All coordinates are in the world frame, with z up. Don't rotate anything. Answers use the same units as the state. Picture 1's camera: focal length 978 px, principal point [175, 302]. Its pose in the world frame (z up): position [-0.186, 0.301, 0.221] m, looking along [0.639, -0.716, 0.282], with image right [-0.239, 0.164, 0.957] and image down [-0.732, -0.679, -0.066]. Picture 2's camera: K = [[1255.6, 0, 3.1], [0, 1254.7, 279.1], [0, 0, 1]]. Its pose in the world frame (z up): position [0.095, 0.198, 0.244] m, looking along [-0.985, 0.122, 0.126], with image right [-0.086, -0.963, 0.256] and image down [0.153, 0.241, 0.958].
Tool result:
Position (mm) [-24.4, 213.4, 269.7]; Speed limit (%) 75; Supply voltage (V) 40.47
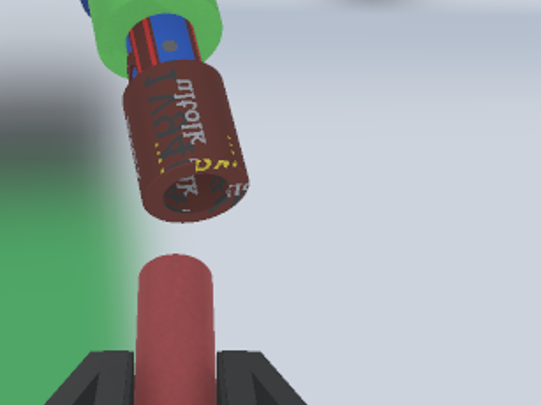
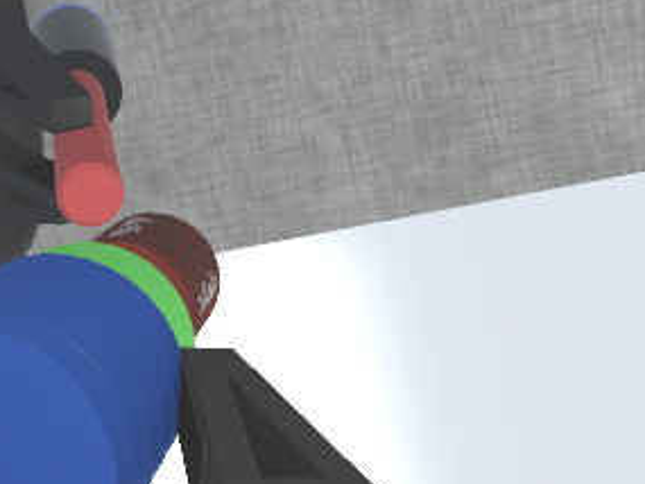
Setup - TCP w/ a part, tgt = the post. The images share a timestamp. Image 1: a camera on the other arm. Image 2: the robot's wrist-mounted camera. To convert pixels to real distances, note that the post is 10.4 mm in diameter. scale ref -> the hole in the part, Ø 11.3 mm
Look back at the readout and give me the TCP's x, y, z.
[-24.4, 213.4, 269.7]

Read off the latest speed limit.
75%

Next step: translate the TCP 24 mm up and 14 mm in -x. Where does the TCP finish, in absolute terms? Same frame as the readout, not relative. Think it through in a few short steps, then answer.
Now at [-24.4, 213.4, 269.7]
Move by [-14.0, 0.0, 24.0]
x: -24.4 - 14.0 = -38.4
y: 213.4 + 0.0 = 213.4
z: 269.7 + 24.0 = 293.7
=> [-38.4, 213.4, 293.7]
